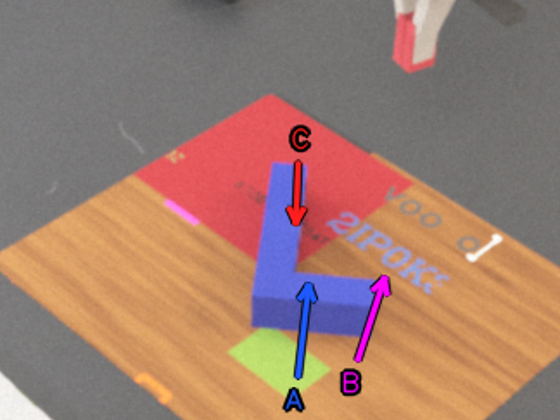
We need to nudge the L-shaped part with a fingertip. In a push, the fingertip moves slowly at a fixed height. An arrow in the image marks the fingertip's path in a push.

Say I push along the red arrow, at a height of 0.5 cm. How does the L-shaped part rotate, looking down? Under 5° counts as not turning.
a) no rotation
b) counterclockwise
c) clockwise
a
